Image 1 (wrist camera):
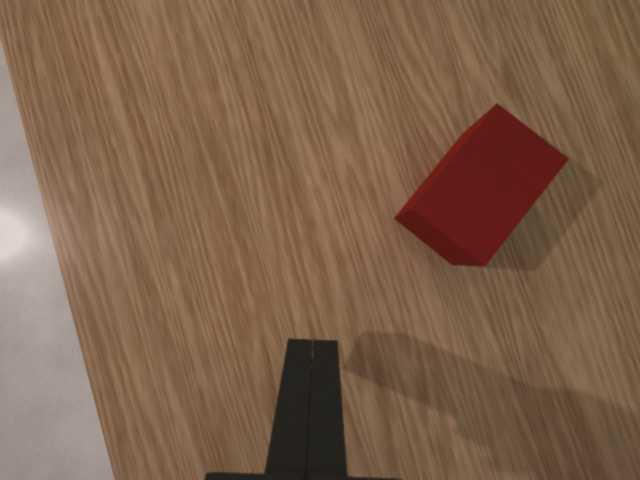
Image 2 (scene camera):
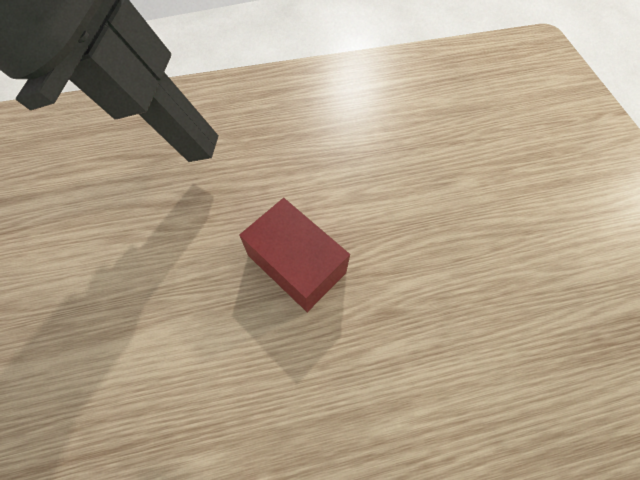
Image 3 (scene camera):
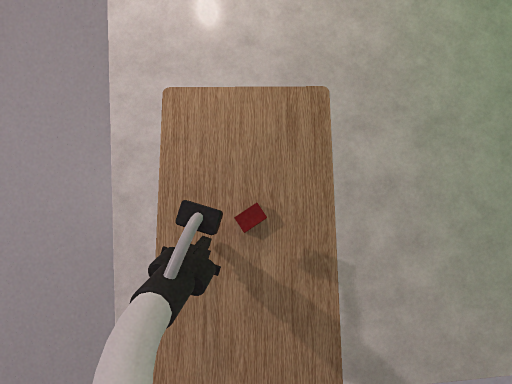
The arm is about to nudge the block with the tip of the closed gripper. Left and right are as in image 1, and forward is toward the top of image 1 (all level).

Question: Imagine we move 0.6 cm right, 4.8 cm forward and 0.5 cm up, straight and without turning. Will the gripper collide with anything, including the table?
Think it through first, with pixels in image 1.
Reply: Path of the gripper's tip: [312, 359] to [330, 218]
Height above the table: 1.9 cm to 2.4 cm
Nothing is in the way.
Answer: No

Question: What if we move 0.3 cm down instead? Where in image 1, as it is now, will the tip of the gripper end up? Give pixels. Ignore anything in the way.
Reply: [312, 356]

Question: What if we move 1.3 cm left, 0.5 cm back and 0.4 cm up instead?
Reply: [272, 379]

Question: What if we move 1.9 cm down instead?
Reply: [314, 344]

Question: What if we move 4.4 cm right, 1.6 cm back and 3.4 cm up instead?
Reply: [498, 475]
